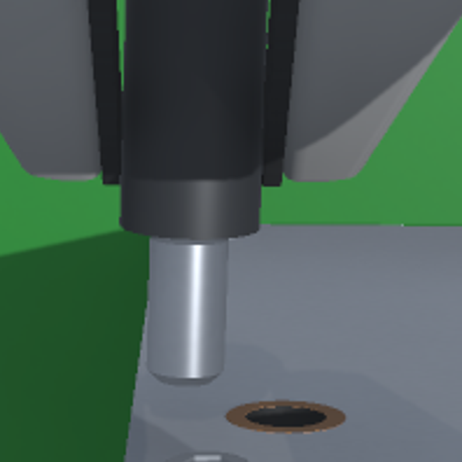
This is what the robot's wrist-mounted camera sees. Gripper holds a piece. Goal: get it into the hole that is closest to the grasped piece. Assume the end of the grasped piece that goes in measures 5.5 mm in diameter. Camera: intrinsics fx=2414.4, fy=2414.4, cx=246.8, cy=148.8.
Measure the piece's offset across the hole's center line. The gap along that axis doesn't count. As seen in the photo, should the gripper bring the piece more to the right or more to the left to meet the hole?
It should bring it more to the right.
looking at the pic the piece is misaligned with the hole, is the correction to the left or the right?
to the right
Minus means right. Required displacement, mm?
-7 mm
